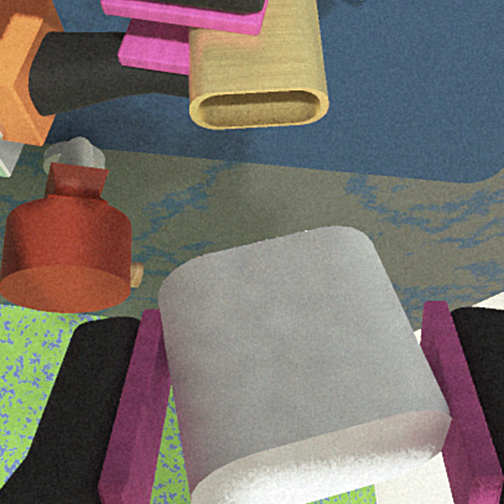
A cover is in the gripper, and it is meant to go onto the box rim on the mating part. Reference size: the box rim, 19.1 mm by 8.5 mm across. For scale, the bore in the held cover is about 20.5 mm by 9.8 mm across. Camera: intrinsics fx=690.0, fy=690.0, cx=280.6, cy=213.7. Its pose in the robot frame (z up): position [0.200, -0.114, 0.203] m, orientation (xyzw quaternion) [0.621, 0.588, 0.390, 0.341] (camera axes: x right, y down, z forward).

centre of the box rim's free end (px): [259, 109]
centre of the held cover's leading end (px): [268, 279]
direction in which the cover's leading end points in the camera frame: [-0.25, -0.70, 0.67]
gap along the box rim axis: 28 mm
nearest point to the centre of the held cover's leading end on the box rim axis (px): [271, 298]
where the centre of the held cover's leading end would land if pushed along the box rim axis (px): [255, 81]

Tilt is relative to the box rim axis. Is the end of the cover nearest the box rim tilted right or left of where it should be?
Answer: left

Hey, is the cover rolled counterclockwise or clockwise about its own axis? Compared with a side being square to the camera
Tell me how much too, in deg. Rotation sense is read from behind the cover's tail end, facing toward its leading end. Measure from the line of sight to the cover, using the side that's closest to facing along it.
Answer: clockwise, 6.3°

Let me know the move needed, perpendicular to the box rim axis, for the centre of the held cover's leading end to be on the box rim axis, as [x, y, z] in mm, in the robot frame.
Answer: [6.1, 0.3, 0.0]

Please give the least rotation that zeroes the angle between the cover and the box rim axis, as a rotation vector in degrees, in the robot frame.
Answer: [11, 15, 0]

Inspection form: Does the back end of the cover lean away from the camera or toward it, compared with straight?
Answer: The back end leans 15.5° toward the camera.

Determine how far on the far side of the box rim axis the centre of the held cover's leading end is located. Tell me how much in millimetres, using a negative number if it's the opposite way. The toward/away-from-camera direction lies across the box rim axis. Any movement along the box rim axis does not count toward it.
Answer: -6

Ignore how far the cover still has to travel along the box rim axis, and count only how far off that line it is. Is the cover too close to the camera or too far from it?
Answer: Too close

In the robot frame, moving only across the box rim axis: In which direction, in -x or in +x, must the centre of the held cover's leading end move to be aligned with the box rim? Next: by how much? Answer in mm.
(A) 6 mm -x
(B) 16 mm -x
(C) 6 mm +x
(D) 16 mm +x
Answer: C

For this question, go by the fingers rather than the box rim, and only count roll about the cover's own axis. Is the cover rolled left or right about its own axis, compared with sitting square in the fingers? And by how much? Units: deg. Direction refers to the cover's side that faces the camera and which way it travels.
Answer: left, 1.6°
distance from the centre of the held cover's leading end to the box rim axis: 6 mm
